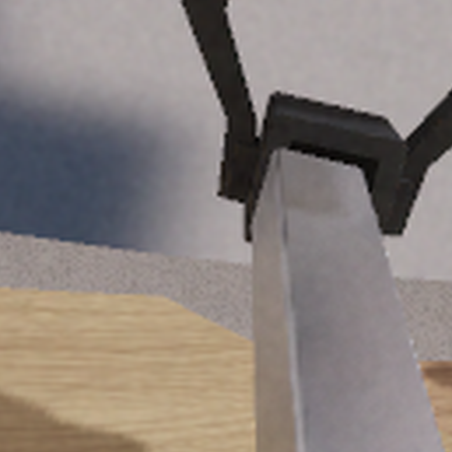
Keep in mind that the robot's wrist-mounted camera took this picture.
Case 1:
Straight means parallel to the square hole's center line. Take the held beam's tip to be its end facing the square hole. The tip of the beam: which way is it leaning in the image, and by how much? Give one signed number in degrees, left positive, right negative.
-2°
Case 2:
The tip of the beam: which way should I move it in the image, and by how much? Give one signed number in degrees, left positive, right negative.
2°
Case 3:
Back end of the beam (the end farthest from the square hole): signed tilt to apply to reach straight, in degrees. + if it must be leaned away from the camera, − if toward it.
-8°
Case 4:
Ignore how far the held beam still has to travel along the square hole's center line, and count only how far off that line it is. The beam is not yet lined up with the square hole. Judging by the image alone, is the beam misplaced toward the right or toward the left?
Toward the left
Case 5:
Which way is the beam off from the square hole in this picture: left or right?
left
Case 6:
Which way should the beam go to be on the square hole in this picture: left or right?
right
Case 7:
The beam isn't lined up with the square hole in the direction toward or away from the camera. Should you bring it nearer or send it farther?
Farther
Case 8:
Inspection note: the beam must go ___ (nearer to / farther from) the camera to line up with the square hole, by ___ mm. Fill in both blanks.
Farther from, 2.2 mm
